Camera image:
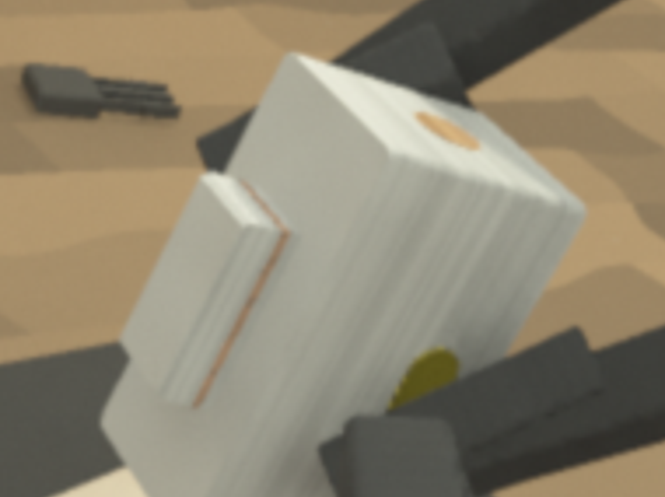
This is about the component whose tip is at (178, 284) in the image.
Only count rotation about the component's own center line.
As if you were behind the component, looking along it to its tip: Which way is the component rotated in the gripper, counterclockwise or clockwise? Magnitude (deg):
clockwise, 23°
